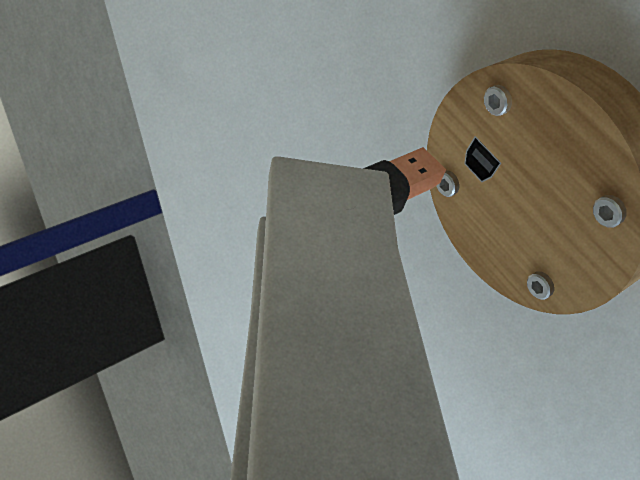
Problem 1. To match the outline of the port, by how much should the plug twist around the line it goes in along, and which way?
Clockwise, 5°.
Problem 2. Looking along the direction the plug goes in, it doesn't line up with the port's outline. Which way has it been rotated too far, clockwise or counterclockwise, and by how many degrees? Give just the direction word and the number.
counterclockwise 5
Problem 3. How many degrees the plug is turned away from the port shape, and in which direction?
5° counterclockwise
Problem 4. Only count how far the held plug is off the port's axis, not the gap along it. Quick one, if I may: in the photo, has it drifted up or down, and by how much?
Up, 3.3 mm
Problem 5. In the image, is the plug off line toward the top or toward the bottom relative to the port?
Toward the top
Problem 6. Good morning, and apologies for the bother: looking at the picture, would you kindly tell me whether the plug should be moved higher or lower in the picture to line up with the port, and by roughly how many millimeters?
Lower, by 3.3 mm
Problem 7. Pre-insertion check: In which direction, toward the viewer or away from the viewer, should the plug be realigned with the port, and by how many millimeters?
Toward the viewer, 0.9 mm
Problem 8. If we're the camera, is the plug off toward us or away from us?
away from us
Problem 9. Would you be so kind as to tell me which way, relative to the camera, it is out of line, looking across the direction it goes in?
Away from the camera
